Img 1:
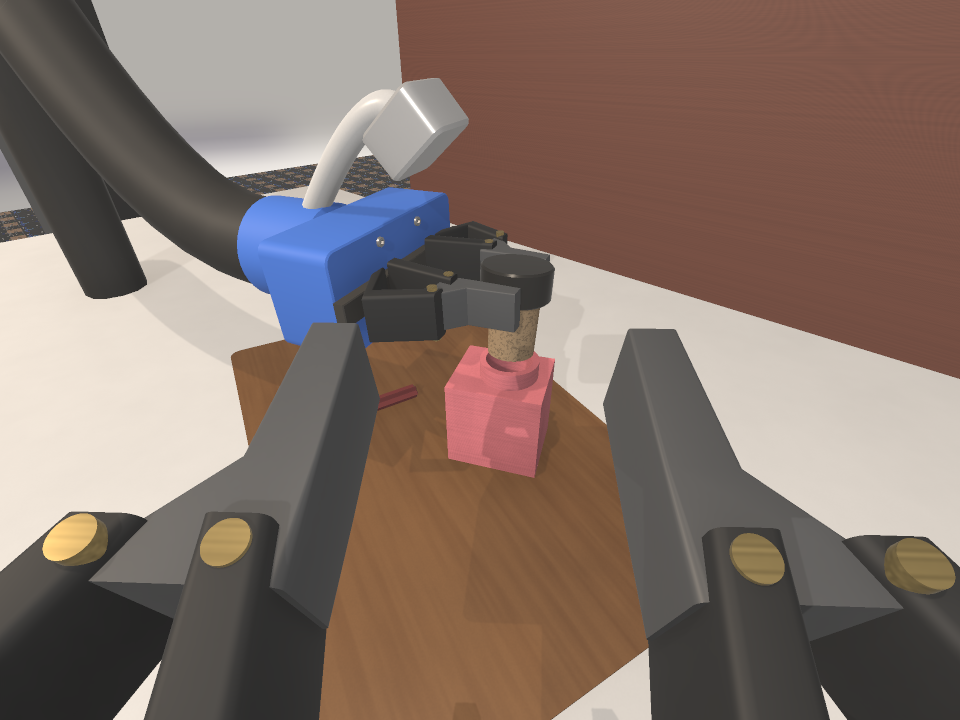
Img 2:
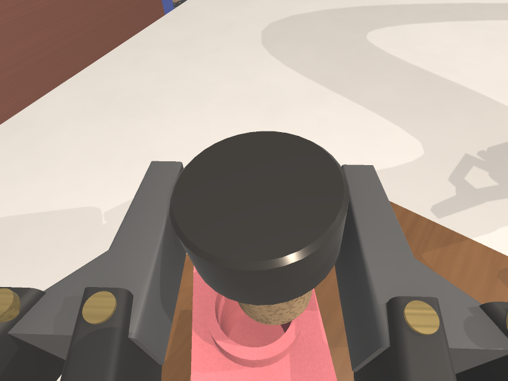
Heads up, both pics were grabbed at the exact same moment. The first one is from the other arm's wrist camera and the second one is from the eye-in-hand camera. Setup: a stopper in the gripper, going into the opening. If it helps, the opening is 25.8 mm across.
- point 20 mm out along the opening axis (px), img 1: (511, 326)
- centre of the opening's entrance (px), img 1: (509, 358)
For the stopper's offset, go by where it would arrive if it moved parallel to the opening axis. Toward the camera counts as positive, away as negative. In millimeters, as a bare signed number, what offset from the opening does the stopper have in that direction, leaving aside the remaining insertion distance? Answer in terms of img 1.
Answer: 6.4
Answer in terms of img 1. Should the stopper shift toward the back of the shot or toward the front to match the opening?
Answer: Toward the back
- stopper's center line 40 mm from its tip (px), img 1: (516, 276)
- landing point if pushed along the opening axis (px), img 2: (272, 296)
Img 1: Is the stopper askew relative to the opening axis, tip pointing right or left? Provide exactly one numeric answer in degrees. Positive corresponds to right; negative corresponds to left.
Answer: -2
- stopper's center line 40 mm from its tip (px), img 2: (259, 204)
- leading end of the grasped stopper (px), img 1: (510, 350)
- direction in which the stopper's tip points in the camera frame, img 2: [0.12, 0.66, 0.74]
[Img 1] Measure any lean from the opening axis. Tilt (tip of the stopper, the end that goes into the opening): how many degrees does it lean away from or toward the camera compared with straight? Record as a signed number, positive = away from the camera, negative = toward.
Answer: -5°
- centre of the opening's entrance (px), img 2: (254, 303)
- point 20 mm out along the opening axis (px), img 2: (252, 276)
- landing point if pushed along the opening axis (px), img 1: (510, 365)
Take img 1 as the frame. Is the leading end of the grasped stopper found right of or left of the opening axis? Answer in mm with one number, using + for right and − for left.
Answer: 0.4
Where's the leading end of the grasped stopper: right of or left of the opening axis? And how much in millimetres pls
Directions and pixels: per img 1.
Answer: right, 0.4 mm
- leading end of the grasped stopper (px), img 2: (273, 284)
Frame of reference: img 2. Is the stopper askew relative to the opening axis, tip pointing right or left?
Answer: right
